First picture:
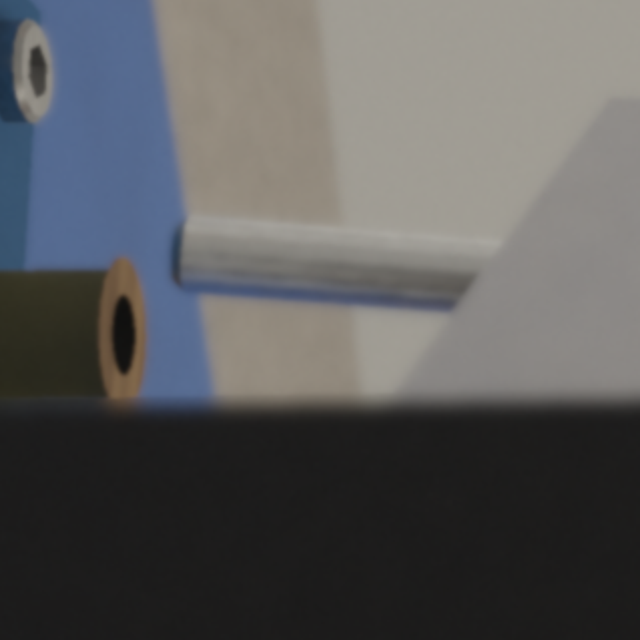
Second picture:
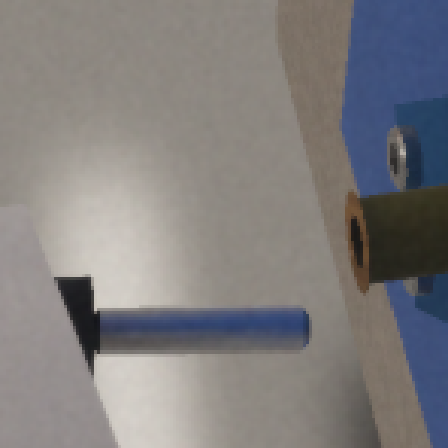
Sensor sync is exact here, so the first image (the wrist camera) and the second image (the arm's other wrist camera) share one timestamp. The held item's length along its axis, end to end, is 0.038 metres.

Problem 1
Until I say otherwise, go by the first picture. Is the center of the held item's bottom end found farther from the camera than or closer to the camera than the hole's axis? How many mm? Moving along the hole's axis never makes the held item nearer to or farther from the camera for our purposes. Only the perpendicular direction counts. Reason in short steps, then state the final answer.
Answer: The first picture: leading end at (174, 252), hole at (123, 335)
The second picture: leading end at (306, 328), hole at (357, 242)
Let g be the gap along the axis, d the offset away from the first picture's camera, and s the offset downward in the first picture
s ≈ -4.2 mm
In the first picture it looks 2.5 mm out along the axis: 0.96 g + 0.29 d + 0.01 s = 2.5
In the second picture it looks 6.5 mm across the axis (down is positive): -0.99 d - 0.12 s = 6.5
Solving: g = 4.5 mm, d = -6.1 mm
So: 6.1 mm closer
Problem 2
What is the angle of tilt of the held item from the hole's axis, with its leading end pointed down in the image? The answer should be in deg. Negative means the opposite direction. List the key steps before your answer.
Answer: Leading end at (174, 252)
10 mm back along its center line: (379, 269)
If it were straight, that would be at (377, 250)
The difference has a component of 18.1 px down in the image
At about 20.0 px/mm, that's 18.1 / 20.0 = 0.9 mm
Its back end leans asin(0.9 / 10) = 5° that way, so its leading end points up in the image
So: -5
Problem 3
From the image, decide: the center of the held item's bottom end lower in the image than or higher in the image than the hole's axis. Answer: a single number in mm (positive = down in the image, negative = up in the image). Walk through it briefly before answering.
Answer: Leading end at (174, 252), hole at (123, 335)
Gap along the axis ≈ 4.4 mm
Pushed straight in, it lands at (84, 253)
Its miss has a component of 81.6 px up in the image
Scale that way ≈ 19.56 px/mm
Offset = 81.6 / 19.56 = 4.2 mm
So: -4.2
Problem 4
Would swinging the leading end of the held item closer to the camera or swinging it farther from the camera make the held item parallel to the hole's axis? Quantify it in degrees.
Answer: 7° farther
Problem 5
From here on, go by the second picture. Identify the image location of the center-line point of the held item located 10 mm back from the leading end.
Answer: (187, 330)
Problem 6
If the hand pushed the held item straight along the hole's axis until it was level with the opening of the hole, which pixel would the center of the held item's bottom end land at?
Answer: (360, 321)
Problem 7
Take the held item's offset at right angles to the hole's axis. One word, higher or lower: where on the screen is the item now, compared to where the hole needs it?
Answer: lower
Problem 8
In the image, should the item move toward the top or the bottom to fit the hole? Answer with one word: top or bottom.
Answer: top
